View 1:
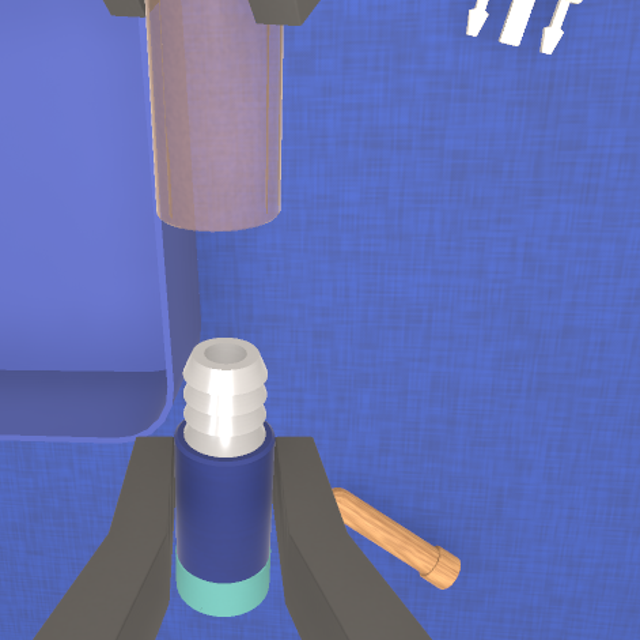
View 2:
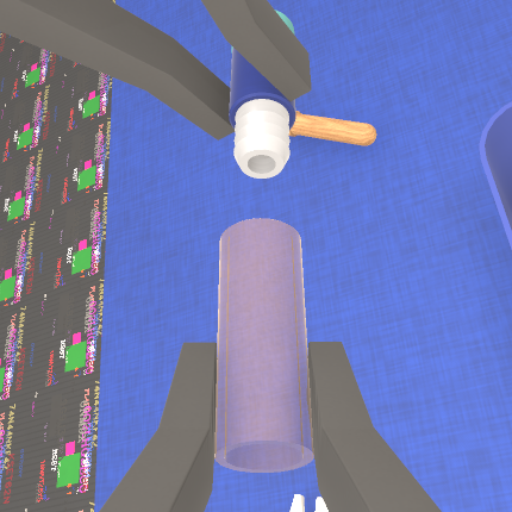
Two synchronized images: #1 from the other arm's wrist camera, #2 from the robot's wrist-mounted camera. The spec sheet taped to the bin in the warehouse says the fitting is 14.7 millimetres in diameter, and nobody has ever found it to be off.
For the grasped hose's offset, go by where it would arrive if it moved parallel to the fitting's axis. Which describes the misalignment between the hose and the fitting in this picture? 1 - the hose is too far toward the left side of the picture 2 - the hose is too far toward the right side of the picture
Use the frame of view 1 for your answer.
1
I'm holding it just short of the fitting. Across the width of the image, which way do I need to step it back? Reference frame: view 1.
To the right.
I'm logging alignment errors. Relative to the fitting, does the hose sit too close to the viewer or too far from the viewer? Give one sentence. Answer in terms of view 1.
It sits too close to the viewer.
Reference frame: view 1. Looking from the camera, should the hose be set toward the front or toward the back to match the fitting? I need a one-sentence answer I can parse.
It should be set toward the back.
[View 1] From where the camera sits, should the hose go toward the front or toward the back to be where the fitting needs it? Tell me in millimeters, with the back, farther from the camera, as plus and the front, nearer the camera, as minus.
+1.9 mm
